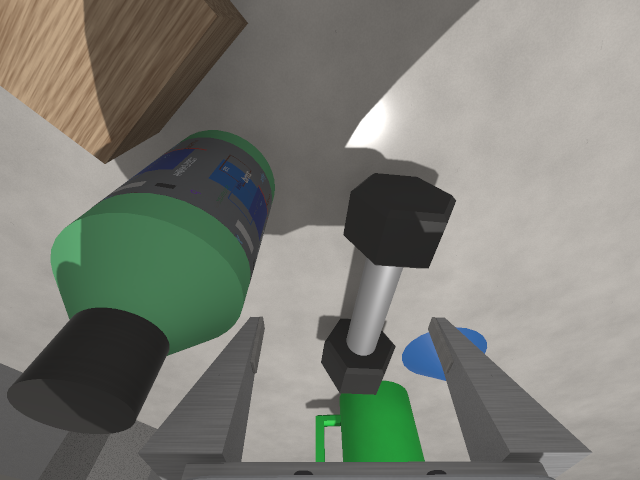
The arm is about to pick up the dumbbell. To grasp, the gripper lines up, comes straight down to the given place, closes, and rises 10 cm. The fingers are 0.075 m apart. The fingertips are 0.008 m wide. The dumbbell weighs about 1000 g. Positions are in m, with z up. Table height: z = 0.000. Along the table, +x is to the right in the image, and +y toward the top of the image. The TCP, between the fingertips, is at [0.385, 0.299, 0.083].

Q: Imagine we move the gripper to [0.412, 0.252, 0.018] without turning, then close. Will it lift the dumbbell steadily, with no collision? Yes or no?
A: Yes

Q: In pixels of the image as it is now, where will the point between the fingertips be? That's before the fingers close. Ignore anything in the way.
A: [373, 291]

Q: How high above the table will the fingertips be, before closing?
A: 0.018 m
